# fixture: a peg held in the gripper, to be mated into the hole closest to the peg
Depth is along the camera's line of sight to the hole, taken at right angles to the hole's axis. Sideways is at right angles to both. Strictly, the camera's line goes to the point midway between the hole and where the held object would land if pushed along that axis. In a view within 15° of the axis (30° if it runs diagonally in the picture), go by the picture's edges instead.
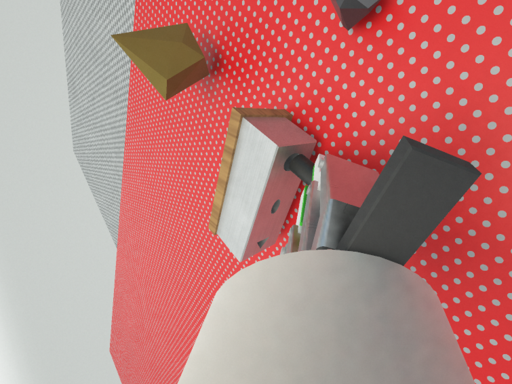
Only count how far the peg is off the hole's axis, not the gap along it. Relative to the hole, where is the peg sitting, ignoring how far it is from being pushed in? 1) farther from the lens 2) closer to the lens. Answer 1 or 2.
1
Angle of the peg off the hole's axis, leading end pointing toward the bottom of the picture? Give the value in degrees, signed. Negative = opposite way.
0
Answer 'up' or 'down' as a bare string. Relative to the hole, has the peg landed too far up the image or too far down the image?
up
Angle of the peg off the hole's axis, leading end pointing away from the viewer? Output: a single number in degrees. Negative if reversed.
0
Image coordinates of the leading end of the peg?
[297, 162]
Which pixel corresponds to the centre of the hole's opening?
[292, 162]
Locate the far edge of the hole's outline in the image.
[296, 165]
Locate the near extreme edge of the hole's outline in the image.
[287, 158]
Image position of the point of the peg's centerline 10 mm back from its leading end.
[307, 171]
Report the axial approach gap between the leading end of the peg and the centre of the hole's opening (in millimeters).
1.4 mm
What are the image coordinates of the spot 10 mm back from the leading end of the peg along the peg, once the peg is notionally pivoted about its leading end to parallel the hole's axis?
[307, 171]
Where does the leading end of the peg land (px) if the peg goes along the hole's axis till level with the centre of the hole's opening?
[295, 161]
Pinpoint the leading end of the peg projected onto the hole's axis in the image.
[293, 163]
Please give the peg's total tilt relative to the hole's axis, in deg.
0°
